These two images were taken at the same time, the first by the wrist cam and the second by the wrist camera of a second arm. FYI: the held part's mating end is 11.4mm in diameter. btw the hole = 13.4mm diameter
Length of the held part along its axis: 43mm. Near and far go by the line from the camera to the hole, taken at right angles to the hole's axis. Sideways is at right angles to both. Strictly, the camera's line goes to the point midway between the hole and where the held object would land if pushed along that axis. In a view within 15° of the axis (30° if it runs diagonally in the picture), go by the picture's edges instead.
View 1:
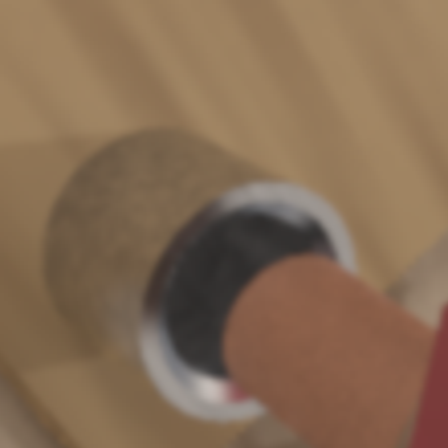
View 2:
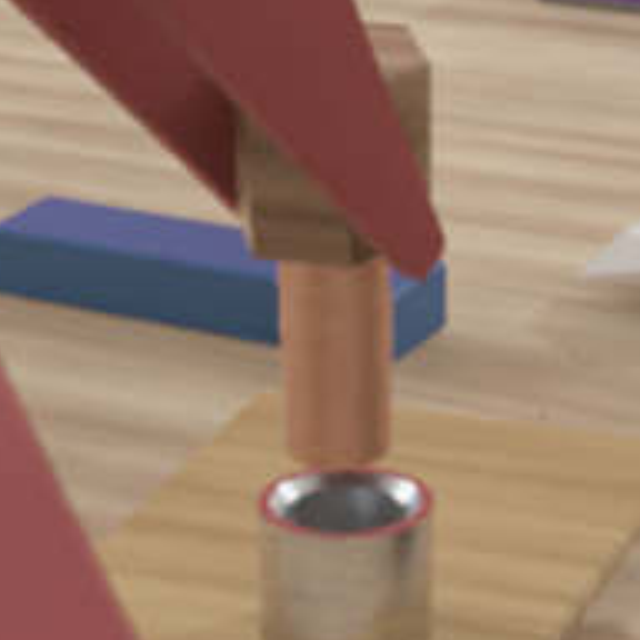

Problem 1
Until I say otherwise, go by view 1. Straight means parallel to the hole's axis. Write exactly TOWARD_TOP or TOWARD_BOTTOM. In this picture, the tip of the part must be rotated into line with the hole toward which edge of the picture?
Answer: TOWARD_BOTTOM

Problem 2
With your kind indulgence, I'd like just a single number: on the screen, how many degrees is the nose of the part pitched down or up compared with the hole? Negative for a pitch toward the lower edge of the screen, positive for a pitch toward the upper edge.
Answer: +3°

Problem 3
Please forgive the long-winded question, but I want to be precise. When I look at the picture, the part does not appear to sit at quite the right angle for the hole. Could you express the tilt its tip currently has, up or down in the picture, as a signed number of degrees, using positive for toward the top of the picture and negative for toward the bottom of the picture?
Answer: +3°

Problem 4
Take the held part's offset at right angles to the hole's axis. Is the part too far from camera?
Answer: No

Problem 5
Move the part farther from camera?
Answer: Yes

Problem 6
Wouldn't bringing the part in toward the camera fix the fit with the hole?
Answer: No
